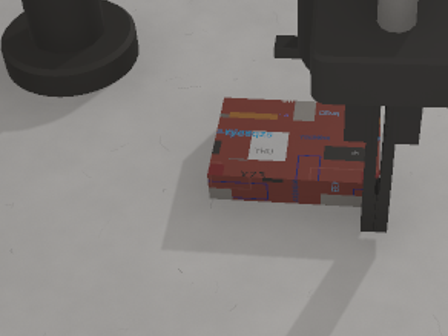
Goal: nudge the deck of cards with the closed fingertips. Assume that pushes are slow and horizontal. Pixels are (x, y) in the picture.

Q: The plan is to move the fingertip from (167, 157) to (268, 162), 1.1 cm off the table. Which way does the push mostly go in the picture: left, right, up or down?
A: right

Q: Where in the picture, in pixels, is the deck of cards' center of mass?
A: (297, 150)

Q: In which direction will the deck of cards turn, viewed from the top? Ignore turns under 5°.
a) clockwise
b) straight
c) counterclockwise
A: c
